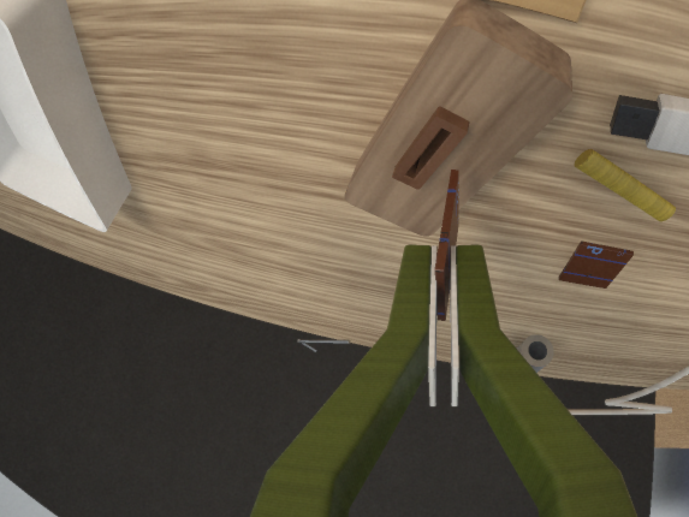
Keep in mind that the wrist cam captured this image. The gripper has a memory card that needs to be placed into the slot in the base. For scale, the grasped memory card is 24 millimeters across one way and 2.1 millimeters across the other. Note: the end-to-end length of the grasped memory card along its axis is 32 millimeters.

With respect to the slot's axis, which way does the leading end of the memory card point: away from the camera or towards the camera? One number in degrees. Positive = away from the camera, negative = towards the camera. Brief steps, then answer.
If it were straight, the memory card would be seen about 53° from end-on
It's seen about 48° from end-on
Its back end leans 53 - 48 = 5° towards the camera, so its leading end points away from the camera
Final answer: 5
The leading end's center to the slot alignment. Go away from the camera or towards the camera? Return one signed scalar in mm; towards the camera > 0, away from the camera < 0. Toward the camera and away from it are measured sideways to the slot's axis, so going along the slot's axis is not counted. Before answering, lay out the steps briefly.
Leading end at (455, 200), slot at (426, 156)
Gap along the axis ≈ 10.3 mm
Pushed straight in, it lands at (460, 172)
Its miss has a component of 8.1 px away from the camera
Scale that way ≈ 2.25 px/mm
Offset = 8.1 / 2.25 = 3.6 mm
Final answer: 3.6
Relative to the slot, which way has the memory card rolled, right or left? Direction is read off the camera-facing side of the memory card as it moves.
left
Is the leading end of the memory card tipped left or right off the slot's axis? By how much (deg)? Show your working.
Leading end at (455, 200)
30 mm back along its center line: (441, 290)
If it were straight, that would be at (435, 294)
The difference has a component of 4.9 px right
At about 4.09 px/mm, that's 4.9 / 4.09 = 1.2 mm
Its back end leans asin(1.2 / 30) = 2° that way, so its leading end points left
Final answer: 2° left
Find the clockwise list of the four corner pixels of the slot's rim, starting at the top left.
(441, 129), (450, 133), (413, 180), (405, 176)
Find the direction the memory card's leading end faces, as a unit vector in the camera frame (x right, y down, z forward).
[0.12, -0.73, 0.67]
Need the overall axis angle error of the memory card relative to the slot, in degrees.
6
